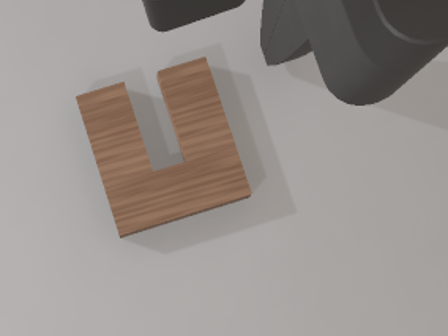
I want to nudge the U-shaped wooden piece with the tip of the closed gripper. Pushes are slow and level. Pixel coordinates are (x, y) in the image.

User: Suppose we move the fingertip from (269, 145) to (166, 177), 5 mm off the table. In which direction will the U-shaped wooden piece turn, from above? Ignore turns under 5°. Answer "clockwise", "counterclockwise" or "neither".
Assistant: clockwise
